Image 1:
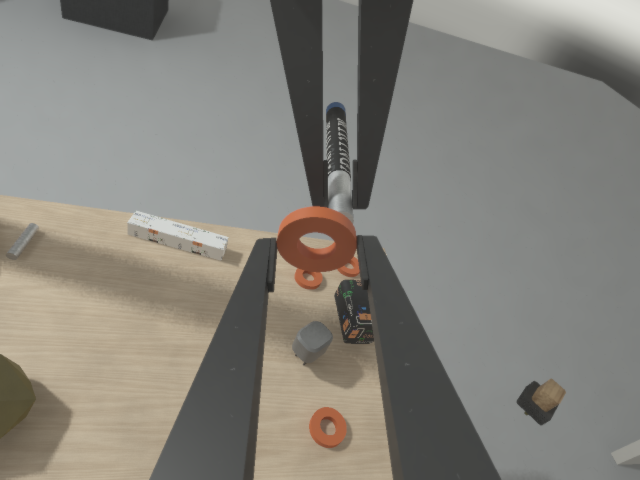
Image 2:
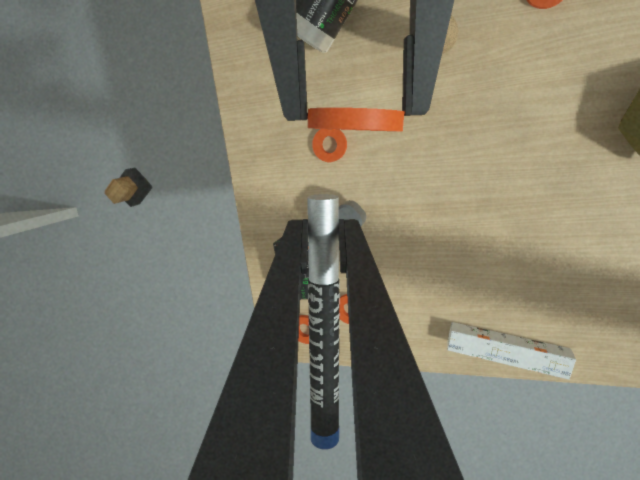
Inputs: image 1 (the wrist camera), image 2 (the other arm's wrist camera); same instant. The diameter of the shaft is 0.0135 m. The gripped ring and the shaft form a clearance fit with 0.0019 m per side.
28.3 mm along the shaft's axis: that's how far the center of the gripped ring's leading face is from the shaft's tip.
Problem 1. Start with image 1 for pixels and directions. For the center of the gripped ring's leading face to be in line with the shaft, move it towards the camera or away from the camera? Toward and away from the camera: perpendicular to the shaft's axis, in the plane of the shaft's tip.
away

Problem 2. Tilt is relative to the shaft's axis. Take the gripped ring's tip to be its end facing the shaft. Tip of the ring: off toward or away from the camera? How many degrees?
Toward, 2.1°

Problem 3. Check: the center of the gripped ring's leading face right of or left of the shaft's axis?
left

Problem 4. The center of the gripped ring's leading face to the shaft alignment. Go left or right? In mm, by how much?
12 mm right

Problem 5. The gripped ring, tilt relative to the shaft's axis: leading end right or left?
right

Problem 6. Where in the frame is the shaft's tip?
[341, 221]

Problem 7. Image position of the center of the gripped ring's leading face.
[317, 235]

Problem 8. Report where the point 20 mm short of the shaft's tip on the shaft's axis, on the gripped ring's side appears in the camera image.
[342, 247]

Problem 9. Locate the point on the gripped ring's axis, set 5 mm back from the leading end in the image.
[316, 243]

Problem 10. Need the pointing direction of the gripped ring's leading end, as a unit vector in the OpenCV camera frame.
[0.05, -0.71, 0.70]

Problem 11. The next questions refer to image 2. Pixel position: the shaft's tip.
[323, 197]

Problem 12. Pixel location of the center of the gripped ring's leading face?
[354, 129]

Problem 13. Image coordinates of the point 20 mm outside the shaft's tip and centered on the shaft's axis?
[322, 149]

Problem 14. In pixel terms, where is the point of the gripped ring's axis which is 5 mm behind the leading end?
[355, 115]

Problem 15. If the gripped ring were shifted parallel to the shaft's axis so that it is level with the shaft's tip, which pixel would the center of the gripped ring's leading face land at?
[353, 204]

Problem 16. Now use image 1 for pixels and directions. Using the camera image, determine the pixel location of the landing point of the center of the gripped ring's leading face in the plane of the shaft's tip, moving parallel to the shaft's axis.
[317, 197]

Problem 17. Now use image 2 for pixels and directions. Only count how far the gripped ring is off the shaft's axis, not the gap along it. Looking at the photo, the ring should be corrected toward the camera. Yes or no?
No

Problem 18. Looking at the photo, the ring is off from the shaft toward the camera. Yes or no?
Yes
